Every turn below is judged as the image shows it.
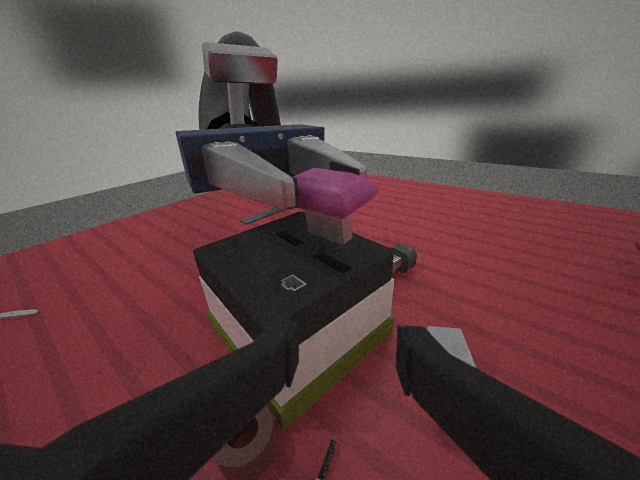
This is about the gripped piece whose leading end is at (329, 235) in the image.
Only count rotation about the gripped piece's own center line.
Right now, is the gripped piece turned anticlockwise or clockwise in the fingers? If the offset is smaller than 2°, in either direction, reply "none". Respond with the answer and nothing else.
anticlockwise

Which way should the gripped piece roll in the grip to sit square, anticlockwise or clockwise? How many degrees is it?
19° clockwise
